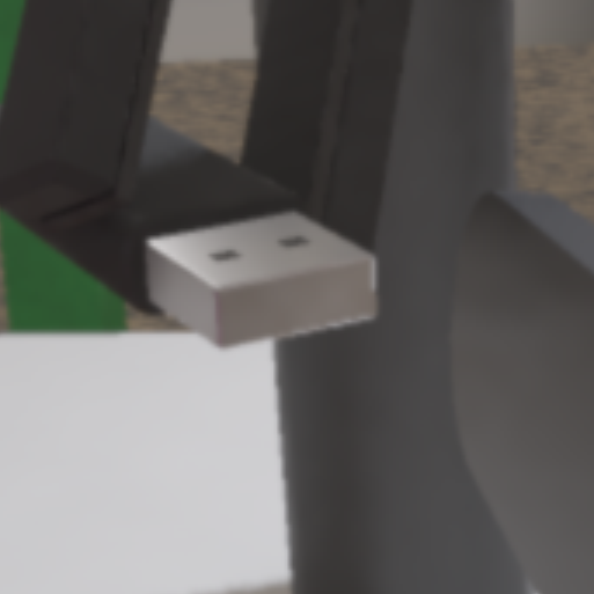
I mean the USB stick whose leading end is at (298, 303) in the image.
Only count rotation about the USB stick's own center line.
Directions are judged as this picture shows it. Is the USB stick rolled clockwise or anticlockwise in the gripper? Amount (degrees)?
30.7° anticlockwise
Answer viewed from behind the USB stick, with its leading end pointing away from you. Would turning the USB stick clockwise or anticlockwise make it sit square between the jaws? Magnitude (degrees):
30.7° anticlockwise
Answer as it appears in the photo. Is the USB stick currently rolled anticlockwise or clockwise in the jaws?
anticlockwise
